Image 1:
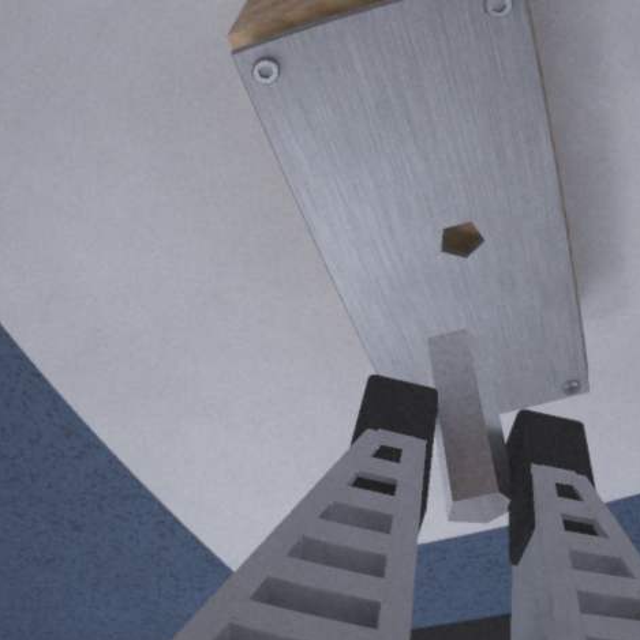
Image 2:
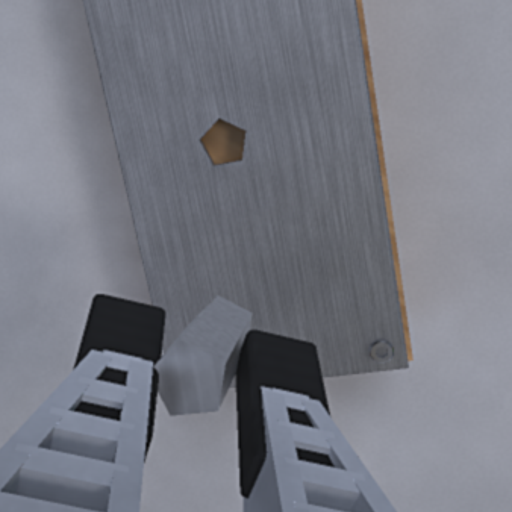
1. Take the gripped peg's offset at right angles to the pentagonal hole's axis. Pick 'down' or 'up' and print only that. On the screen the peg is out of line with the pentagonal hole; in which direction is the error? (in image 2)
down

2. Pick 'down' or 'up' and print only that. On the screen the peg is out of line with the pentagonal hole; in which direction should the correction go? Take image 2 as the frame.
up

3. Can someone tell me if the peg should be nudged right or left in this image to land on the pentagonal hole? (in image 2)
It should be nudged left.

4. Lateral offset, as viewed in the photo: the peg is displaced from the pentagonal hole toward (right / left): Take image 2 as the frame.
Right

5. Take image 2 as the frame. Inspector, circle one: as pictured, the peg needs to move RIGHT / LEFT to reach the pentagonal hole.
Left

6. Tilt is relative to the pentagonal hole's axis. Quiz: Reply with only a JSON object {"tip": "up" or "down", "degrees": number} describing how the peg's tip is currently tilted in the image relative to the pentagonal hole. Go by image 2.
{"tip": "down", "degrees": 7}

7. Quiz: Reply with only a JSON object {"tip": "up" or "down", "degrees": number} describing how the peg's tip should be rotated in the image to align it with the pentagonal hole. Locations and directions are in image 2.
{"tip": "up", "degrees": 7}
